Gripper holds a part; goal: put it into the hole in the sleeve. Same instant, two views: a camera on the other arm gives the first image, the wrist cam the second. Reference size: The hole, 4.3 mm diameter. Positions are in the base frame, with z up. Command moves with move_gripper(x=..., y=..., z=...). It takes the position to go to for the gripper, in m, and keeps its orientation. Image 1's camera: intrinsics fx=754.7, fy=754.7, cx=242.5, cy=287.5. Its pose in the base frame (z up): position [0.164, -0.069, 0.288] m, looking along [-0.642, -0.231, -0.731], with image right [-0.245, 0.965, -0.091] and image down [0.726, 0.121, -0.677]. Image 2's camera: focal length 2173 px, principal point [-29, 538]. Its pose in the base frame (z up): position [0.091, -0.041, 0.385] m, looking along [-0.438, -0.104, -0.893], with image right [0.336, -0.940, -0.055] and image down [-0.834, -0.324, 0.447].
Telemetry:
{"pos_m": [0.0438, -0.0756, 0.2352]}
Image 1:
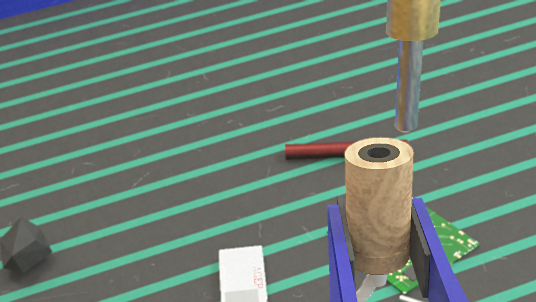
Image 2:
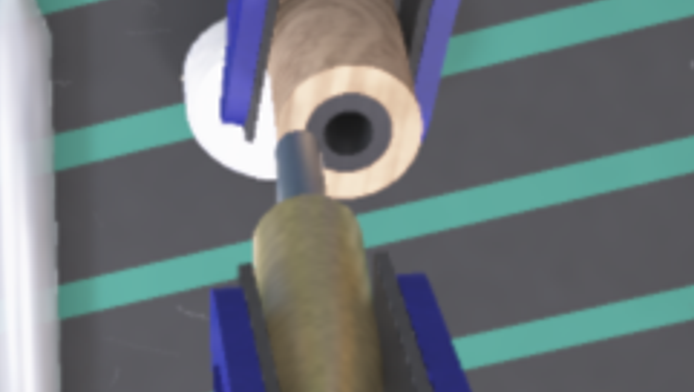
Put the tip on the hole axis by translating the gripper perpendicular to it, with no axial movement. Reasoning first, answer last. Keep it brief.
Now at [0.0438, -0.0756, 0.2352]
Move by [0.0010, -0.0047, -0.0001]
x: 0.0438 + 0.0010 = 0.0448
y: -0.0756 - 0.0047 = -0.0803
z: 0.2352 - 0.0001 = 0.2351
Answer: move_gripper(x=0.0448, y=-0.0803, z=0.2351)
